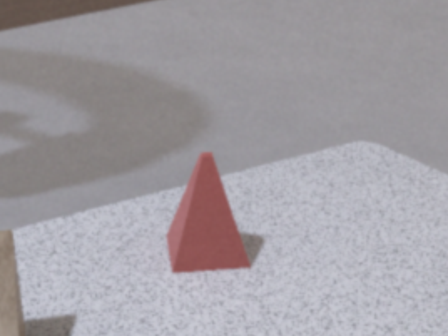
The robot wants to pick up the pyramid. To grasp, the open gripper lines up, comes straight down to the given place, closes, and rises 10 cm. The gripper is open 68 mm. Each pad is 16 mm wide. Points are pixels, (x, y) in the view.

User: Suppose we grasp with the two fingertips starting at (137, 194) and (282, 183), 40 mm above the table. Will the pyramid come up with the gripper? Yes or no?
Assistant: Yes
